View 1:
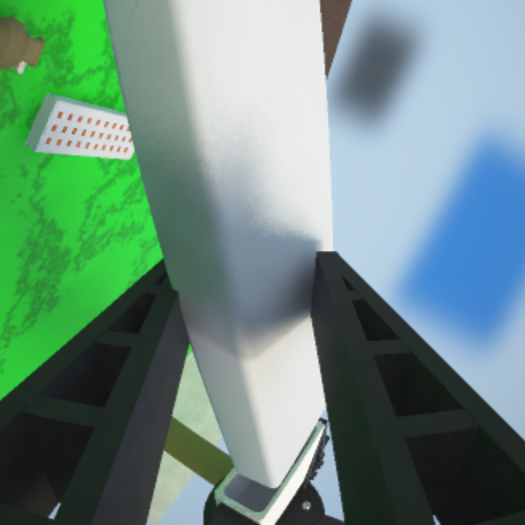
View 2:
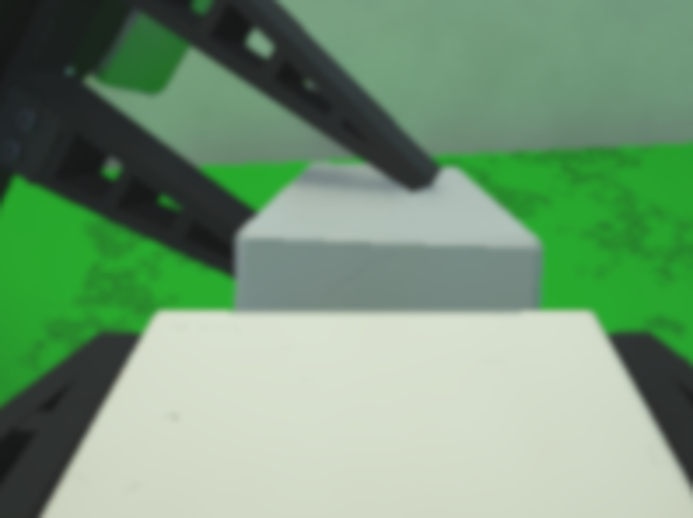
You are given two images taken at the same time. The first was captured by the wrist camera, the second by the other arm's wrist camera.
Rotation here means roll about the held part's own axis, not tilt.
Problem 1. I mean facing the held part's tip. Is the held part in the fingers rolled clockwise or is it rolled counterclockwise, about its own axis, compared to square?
Counterclockwise
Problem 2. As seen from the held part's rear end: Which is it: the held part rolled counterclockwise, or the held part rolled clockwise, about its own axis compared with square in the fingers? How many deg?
Clockwise, 29°
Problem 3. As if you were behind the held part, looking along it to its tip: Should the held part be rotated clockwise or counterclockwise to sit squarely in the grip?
Counterclockwise
